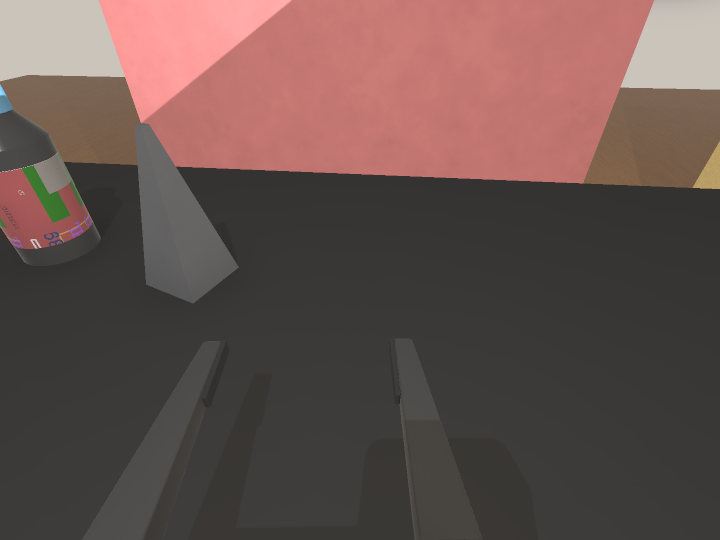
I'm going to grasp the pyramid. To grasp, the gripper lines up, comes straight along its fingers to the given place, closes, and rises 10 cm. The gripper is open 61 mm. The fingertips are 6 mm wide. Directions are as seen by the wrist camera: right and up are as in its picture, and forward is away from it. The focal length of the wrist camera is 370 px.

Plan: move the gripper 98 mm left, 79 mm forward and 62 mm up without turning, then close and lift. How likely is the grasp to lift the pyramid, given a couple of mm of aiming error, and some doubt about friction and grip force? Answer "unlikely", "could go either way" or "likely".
unlikely

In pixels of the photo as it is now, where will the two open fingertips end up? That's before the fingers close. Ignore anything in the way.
[110, 212] and [214, 211]
